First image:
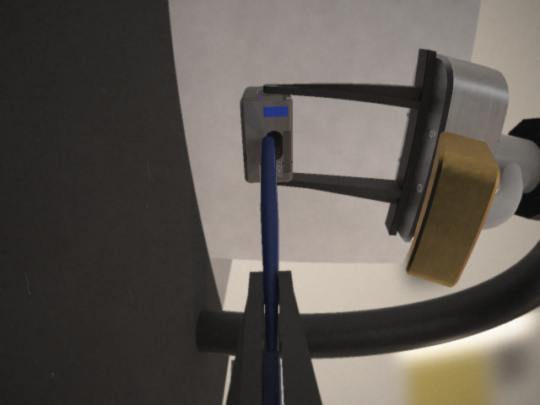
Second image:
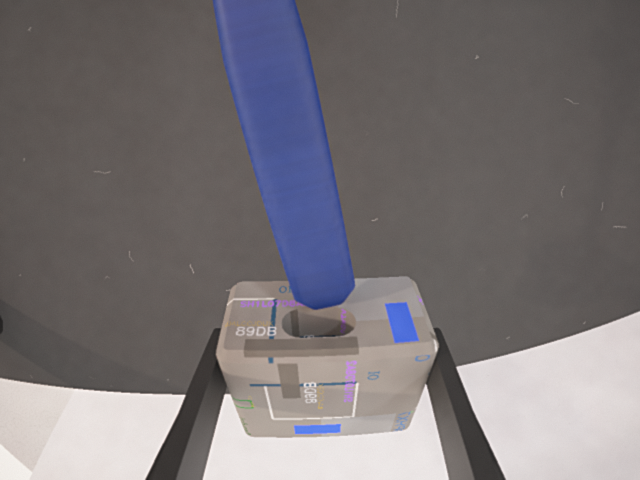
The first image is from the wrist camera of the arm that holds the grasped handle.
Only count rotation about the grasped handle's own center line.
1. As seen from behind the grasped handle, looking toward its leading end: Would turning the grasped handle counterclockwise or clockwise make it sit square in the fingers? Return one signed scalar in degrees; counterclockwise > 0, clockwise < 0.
-4
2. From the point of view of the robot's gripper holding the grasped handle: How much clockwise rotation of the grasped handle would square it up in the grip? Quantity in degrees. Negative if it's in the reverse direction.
4
